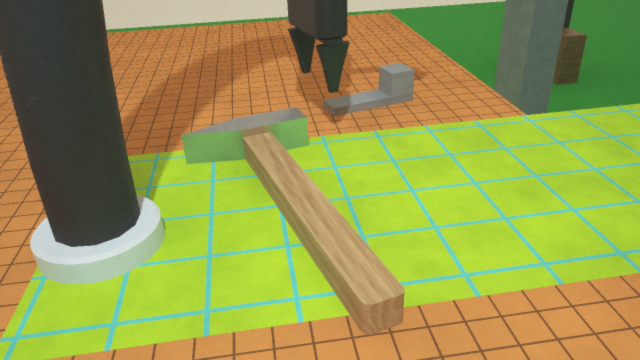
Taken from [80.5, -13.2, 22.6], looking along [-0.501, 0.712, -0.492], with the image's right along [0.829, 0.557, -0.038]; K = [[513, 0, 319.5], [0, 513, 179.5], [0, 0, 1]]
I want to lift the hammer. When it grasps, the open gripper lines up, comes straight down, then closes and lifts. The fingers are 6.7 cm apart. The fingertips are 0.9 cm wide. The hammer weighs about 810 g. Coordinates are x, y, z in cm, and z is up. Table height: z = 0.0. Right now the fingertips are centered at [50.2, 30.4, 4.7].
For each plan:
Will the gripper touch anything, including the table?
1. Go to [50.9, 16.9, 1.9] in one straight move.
Yes.
